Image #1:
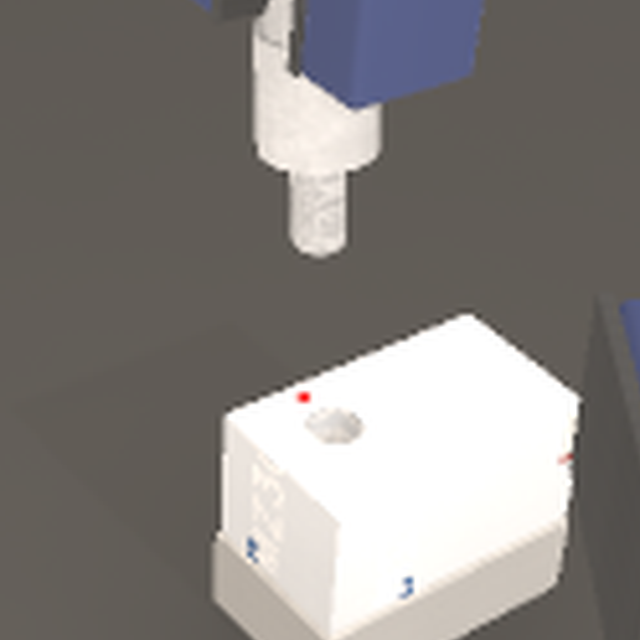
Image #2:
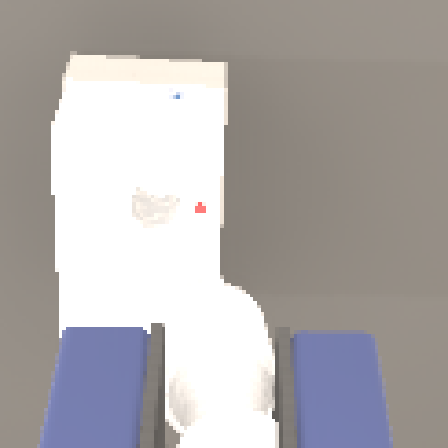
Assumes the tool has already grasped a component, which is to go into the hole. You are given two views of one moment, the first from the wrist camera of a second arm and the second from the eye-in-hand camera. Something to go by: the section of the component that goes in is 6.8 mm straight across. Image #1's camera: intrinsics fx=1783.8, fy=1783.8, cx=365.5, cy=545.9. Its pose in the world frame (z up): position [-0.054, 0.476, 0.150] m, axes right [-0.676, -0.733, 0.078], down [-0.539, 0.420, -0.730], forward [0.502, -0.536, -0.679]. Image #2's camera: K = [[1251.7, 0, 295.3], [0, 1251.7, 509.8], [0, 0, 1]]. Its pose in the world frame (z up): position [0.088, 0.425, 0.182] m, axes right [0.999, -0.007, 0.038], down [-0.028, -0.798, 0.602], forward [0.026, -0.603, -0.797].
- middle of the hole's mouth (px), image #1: [334, 426]
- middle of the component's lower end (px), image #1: [319, 243]
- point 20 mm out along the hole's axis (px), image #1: [345, 299]
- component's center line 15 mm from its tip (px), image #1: [317, 130]
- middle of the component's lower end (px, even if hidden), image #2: [200, 287]
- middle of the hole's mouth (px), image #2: [155, 205]
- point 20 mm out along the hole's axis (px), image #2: [148, 265]
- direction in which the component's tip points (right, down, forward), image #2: [-0.15, -0.60, 0.79]
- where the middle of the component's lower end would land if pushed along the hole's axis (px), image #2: [203, 216]
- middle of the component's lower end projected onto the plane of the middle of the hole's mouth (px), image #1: [308, 393]

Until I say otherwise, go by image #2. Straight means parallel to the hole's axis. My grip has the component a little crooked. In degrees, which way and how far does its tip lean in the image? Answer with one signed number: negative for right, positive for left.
6.4°

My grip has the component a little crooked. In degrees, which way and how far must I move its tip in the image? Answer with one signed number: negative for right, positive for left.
-6.4°

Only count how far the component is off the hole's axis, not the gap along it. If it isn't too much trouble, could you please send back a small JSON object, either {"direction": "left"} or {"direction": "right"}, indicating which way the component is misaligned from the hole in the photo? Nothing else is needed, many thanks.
{"direction": "right"}

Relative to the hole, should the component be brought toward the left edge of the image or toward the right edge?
It should be brought toward the left edge.
